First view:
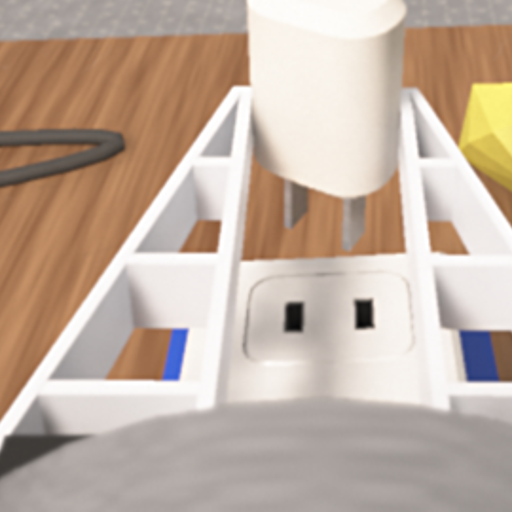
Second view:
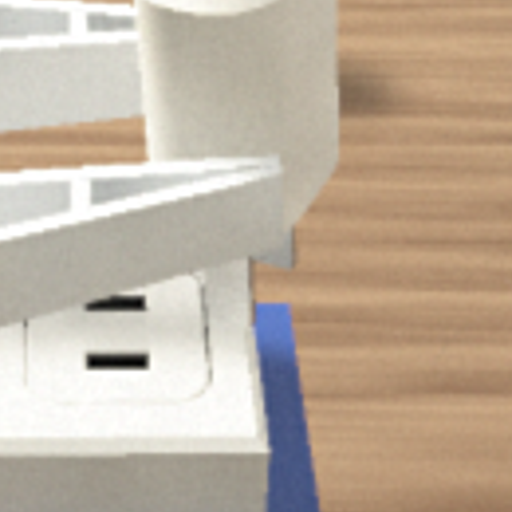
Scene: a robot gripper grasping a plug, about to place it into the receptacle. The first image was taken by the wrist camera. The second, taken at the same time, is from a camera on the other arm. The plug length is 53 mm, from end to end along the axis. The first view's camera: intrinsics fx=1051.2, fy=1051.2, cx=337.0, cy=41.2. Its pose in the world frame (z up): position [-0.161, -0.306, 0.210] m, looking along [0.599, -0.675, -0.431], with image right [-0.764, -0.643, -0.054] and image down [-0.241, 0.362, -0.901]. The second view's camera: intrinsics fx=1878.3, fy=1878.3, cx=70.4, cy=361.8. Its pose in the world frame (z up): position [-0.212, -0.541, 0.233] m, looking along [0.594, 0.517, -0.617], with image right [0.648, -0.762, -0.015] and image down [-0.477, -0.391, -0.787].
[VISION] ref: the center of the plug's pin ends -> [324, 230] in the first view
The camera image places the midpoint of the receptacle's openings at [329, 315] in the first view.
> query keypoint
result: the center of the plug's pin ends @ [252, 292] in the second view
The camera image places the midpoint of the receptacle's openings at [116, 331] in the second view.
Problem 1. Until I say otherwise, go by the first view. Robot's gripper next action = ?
Swing the plug's tail end 3° to the left and 5° away from the viewer, pivoting on its tip. Turn it 29° anticlockwise, as seen from its tail end. Move the plug 17.8 mm toward the viewer. Then guide it straight in.
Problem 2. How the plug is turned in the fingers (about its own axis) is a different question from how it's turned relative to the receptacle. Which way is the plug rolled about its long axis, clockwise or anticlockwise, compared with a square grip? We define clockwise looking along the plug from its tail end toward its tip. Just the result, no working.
clockwise
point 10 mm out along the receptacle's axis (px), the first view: [326, 270]
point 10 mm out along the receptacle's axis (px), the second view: [116, 269]
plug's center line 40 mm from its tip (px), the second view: [239, 28]
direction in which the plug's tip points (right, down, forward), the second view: [0.10, 0.74, 0.66]
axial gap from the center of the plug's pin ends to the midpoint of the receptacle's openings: 5.7 mm
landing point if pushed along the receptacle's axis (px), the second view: [250, 327]
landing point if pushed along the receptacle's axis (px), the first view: [326, 254]
